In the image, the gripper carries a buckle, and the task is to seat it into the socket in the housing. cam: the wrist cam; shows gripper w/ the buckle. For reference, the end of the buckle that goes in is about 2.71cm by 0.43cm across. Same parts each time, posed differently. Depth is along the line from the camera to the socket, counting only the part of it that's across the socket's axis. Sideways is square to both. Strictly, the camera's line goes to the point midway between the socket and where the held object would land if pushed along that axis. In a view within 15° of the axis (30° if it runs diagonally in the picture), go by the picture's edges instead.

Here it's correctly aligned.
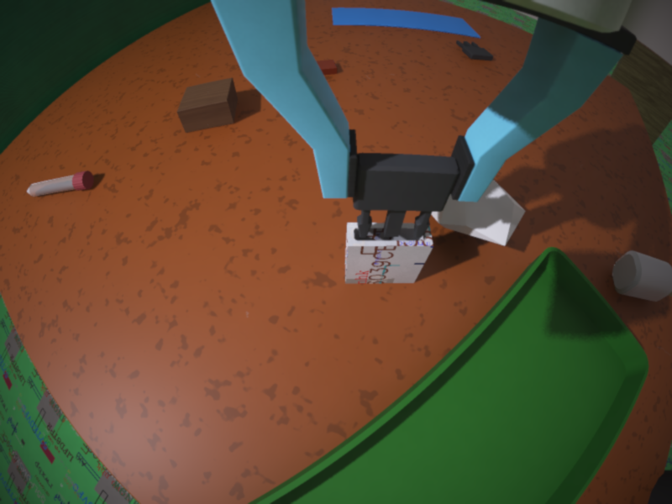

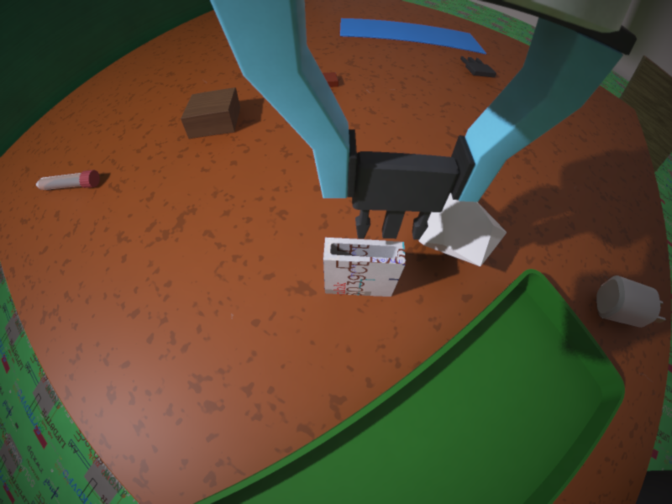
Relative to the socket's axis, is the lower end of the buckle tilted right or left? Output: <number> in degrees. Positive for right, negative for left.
-0.5

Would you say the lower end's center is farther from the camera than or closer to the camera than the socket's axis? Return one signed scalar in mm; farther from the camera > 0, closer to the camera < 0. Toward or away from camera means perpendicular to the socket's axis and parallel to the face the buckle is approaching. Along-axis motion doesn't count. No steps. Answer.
3

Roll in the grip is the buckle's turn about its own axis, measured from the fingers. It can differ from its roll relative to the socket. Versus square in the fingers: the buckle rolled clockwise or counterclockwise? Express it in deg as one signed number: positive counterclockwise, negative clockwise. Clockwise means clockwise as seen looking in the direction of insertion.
0.0

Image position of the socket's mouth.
(364, 250)

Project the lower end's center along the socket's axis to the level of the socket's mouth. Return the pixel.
(384, 249)

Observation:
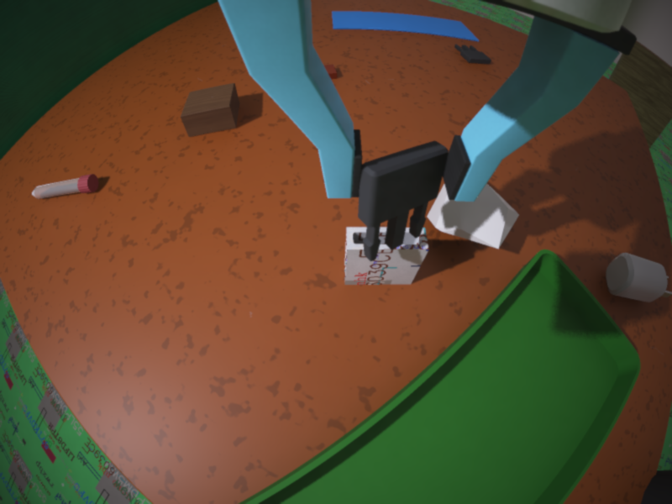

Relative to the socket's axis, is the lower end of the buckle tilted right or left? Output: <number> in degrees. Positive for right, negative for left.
4.5

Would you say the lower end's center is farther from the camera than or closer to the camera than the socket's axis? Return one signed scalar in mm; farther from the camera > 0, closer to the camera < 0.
-7

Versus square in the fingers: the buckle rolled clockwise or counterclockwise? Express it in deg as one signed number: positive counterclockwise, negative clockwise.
31.9

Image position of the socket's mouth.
(387, 238)

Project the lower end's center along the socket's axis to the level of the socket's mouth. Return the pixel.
(390, 254)

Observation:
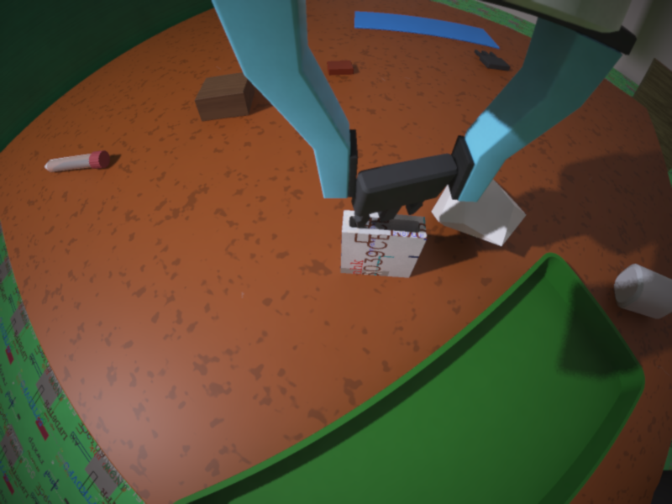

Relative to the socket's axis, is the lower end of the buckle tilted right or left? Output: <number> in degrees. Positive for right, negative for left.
-7.0

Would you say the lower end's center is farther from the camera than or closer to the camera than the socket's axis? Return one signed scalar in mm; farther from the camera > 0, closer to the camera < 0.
3

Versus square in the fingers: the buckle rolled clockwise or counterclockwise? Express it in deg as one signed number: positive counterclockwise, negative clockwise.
16.4

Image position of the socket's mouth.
(385, 224)

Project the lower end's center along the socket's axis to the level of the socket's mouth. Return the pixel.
(384, 218)

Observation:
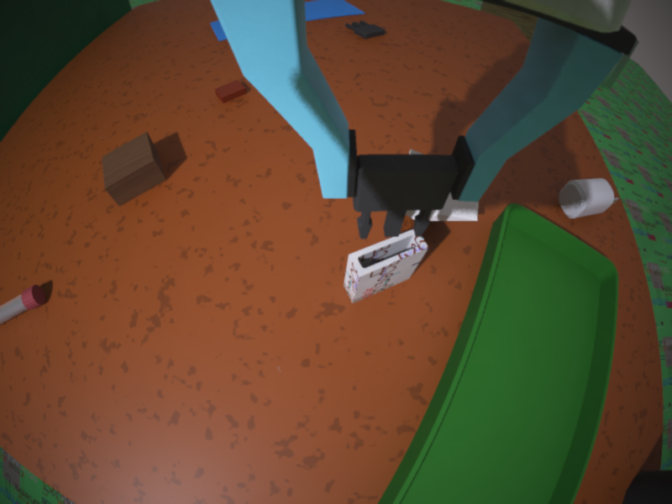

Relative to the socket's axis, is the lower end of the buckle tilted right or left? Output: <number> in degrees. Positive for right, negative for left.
2.8

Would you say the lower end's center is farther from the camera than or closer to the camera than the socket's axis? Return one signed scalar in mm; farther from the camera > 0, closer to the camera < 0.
1

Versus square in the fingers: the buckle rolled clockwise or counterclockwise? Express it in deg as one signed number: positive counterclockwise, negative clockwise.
3.3

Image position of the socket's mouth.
(390, 250)

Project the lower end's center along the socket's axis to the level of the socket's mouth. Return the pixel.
(385, 247)

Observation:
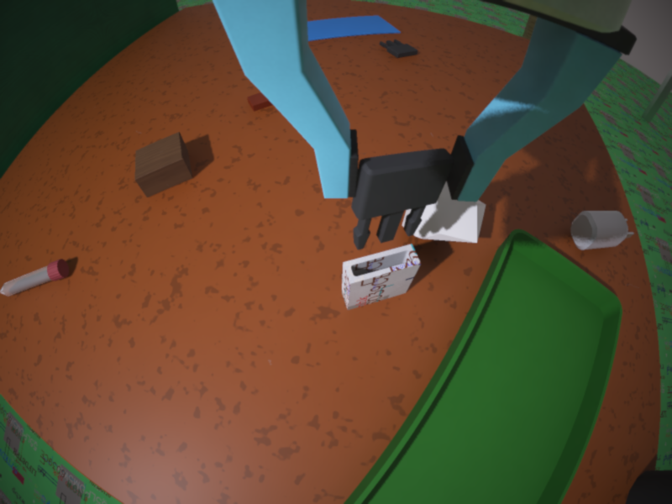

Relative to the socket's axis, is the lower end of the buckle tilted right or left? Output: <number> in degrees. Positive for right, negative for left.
-3.1

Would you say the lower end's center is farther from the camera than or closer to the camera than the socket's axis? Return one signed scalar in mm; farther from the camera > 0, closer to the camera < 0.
-1

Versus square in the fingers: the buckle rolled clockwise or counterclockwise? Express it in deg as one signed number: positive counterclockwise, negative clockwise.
20.6

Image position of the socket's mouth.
(382, 263)

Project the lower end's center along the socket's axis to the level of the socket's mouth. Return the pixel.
(377, 264)

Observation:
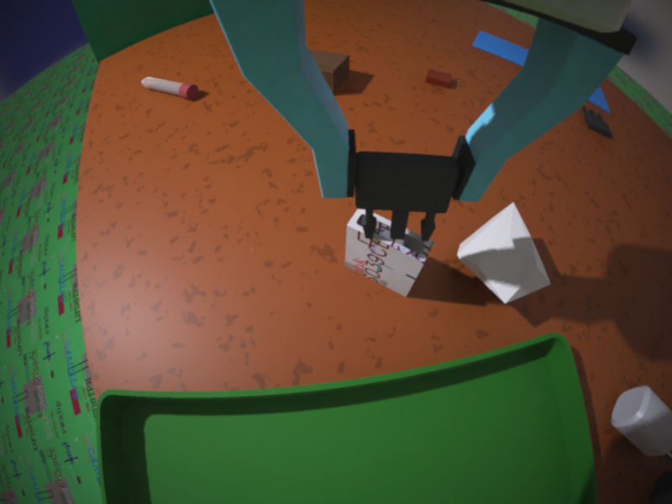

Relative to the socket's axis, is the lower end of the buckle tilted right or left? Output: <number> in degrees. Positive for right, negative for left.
4.8

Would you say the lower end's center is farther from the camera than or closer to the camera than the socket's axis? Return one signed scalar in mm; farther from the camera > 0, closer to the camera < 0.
-1

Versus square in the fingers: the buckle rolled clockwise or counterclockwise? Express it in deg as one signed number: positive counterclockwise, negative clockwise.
-5.8

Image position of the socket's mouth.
(390, 233)

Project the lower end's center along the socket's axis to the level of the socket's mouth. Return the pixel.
(396, 237)

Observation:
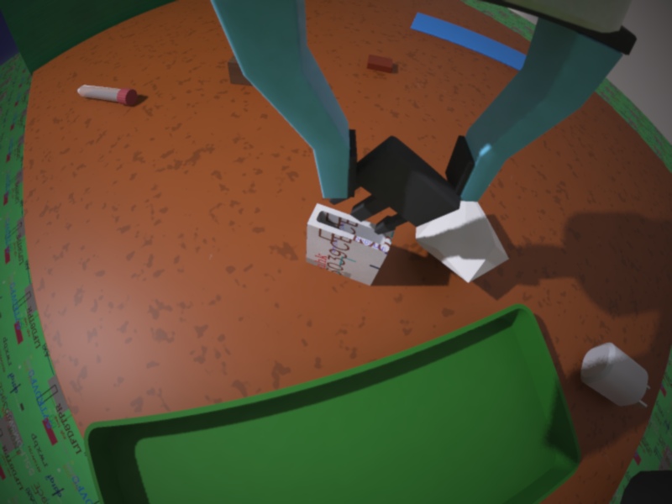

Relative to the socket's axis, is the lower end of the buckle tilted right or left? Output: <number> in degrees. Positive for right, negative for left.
-26.5

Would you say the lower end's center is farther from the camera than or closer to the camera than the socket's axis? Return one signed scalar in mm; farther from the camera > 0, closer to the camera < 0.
2

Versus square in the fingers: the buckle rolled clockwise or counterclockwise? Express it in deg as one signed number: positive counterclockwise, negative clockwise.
-22.2

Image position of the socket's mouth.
(351, 227)

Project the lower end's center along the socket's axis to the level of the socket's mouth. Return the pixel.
(353, 223)
